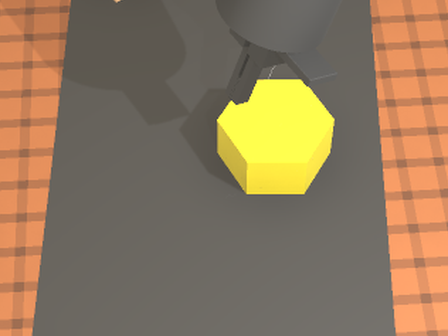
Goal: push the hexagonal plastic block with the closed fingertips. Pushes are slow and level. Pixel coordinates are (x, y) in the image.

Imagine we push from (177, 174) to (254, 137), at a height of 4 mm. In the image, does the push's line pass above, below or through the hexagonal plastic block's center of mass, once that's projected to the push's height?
Above it

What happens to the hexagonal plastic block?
It slides, and turns clockwise by about 30° (seen from above).
